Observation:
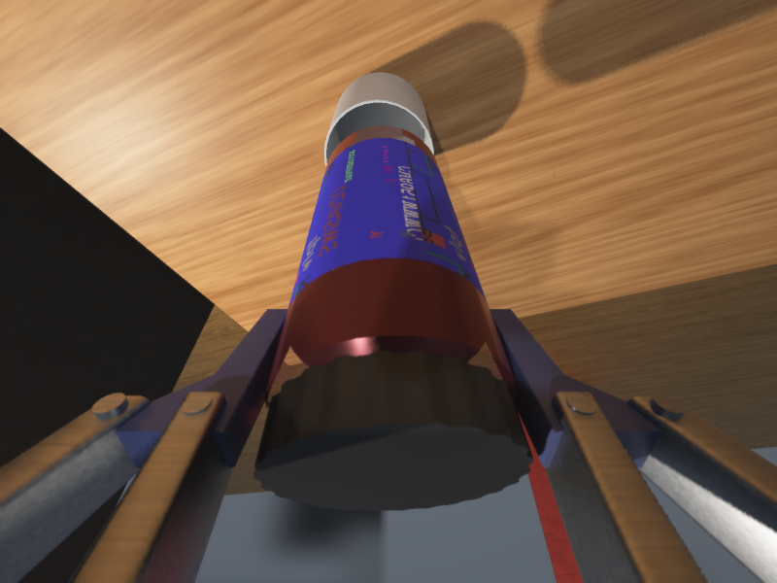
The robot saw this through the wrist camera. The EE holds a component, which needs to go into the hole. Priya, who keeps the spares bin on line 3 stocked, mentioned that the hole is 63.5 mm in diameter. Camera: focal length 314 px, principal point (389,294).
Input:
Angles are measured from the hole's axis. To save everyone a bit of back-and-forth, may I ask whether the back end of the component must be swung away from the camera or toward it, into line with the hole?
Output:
Away
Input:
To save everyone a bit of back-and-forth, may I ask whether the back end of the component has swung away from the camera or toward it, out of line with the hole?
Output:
Toward
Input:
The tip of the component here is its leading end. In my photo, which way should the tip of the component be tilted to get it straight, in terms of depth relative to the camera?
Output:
Toward the camera
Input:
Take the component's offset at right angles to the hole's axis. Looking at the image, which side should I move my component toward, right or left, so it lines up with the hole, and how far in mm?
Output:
Left, 2.2 mm
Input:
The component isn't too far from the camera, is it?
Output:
No, it isn't.
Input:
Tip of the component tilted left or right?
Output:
Left
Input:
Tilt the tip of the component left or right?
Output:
Right
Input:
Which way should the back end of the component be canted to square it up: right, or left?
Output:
It should be canted left.
